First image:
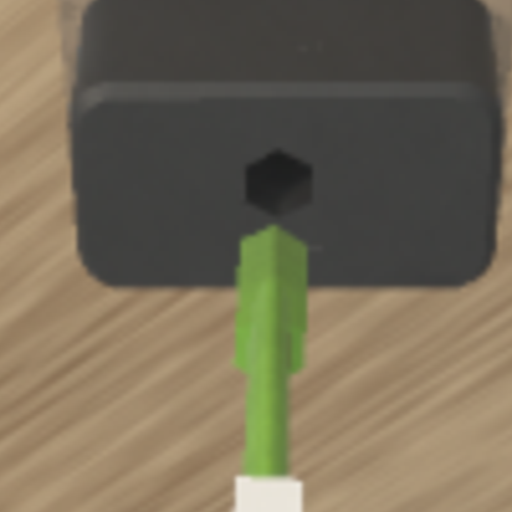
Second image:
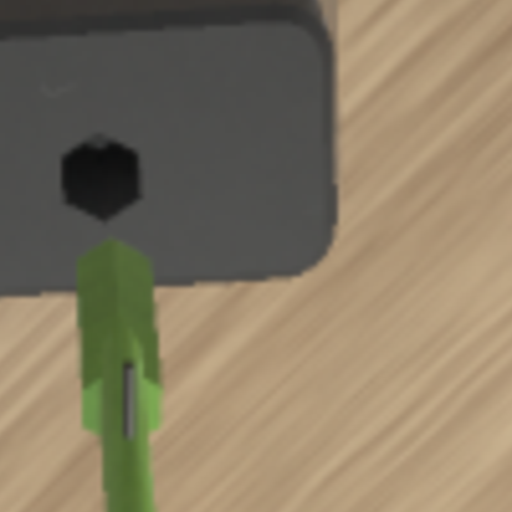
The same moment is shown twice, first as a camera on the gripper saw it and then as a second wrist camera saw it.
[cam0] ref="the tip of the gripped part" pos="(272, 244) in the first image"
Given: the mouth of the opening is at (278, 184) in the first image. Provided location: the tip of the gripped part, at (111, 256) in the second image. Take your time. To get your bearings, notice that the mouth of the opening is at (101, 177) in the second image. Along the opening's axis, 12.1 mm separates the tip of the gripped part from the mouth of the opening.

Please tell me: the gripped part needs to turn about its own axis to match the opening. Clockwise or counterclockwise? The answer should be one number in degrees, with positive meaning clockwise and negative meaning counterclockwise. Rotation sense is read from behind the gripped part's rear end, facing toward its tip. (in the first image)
-3.9
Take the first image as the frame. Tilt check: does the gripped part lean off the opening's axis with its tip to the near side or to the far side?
far side
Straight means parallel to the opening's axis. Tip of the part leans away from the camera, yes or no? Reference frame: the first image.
Yes
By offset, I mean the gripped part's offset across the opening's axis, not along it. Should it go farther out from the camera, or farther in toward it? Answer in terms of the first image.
Farther out from the camera, 1.6 mm.
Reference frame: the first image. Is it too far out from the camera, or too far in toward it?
Too far in toward the camera, 1.6 mm.
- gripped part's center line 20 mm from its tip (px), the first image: (269, 350)
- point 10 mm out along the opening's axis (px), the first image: (278, 247)
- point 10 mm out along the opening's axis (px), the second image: (104, 224)
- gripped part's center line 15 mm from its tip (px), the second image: (119, 369)
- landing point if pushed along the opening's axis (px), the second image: (108, 198)
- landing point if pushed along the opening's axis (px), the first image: (273, 168)
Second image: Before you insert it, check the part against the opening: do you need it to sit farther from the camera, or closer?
Closer
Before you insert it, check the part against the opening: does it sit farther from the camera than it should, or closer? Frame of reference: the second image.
Farther
